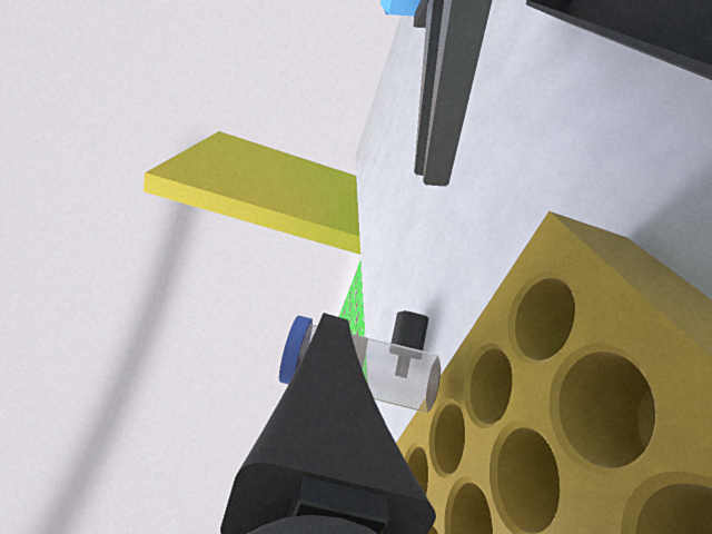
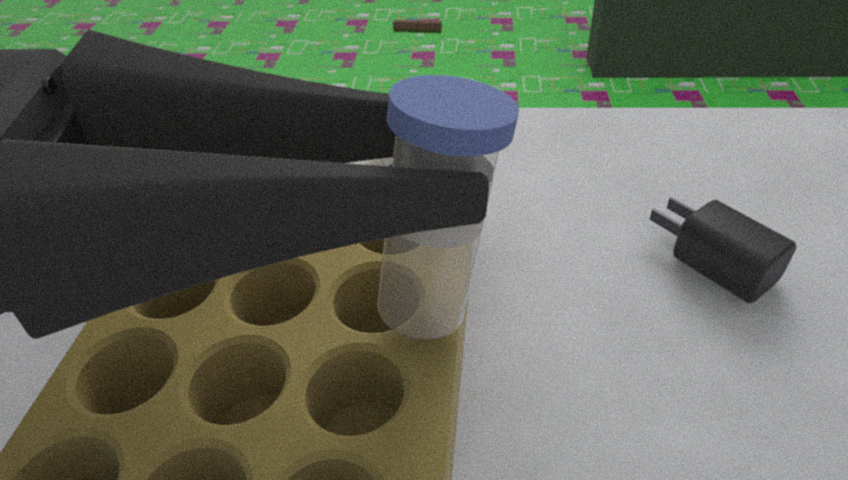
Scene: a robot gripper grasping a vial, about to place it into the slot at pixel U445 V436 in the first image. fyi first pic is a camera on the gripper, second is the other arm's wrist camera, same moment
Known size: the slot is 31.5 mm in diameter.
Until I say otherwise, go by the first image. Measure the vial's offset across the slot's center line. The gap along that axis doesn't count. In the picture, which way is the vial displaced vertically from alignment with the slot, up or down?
Up
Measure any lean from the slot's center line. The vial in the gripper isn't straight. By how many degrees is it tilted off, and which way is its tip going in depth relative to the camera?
12.0°, tip toward the camera
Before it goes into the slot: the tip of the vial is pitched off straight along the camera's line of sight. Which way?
Toward the lens
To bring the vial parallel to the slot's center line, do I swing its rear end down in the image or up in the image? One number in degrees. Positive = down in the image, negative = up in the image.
1.1
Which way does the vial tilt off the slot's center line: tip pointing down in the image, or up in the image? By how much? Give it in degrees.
Down, 1.1°
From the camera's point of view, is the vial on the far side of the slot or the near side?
The far side
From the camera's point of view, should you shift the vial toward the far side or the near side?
The near side
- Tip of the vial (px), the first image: (433, 383)
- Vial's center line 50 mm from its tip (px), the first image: (336, 359)
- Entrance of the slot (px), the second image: (375, 295)
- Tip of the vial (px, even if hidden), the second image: (420, 310)
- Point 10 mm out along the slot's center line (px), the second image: (373, 276)
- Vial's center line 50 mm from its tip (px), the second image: (441, 180)
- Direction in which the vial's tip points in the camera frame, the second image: [-0.12, 0.81, 0.58]
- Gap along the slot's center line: 9 mm
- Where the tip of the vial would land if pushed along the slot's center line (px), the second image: (421, 328)
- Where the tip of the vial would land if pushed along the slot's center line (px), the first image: (450, 387)
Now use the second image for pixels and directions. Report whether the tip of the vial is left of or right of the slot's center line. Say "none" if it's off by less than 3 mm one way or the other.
Right
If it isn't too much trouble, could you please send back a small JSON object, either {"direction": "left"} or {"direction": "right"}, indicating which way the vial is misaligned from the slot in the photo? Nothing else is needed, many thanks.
{"direction": "right"}
